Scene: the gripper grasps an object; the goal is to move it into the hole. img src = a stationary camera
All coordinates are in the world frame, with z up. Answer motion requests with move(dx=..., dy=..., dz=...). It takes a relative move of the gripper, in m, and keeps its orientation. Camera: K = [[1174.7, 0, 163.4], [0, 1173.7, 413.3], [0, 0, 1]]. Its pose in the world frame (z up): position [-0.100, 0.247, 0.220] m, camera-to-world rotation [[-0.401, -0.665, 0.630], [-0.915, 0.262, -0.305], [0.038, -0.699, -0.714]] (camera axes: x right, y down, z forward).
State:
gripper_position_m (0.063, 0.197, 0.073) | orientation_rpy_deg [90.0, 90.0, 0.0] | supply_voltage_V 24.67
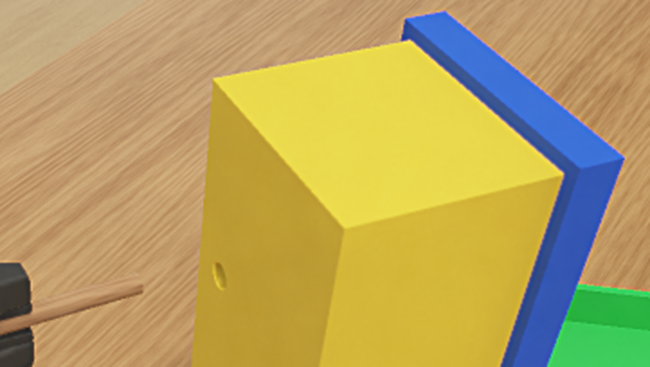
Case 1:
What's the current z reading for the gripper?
0.073 m

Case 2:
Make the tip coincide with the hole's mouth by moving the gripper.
move(dx=-0.005, dy=-0.015, dz=0.001)

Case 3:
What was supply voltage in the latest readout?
24.67 V
